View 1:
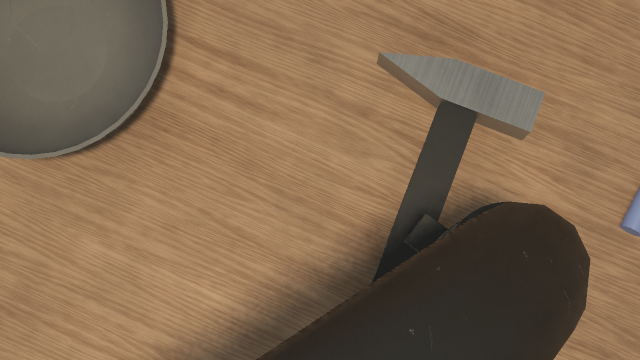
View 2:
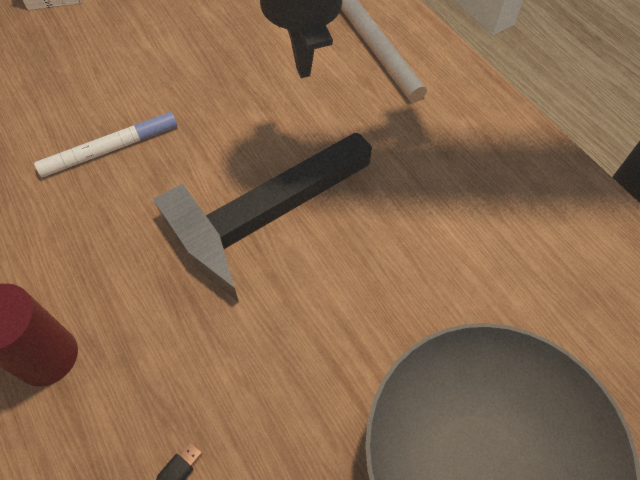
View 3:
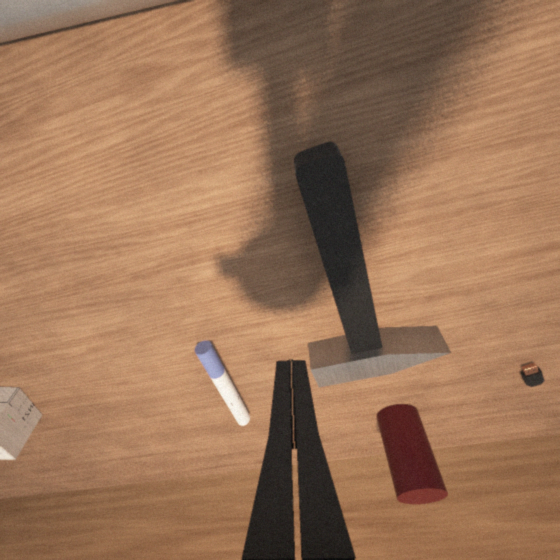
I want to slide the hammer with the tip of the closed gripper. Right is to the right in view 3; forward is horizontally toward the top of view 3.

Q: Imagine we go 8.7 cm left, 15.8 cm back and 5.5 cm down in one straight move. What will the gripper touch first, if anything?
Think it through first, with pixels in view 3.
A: Path of the gripper's tip: [291, 364] to [187, 417]
Height above the table: 11.1 cm to 5.5 cm
Nothing is in the way.
Answer: Nothing
